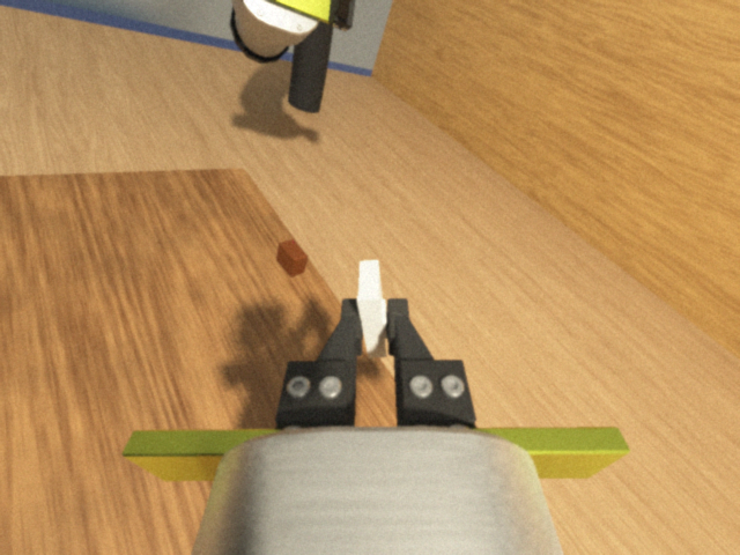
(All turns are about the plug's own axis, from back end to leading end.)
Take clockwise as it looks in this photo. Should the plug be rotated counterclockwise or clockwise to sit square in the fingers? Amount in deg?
clockwise, 5°
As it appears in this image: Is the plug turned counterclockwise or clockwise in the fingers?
counterclockwise
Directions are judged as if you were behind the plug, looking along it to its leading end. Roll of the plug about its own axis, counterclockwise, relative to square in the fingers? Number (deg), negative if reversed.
5
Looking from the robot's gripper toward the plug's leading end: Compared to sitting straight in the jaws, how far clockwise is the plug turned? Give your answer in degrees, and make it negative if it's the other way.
-5
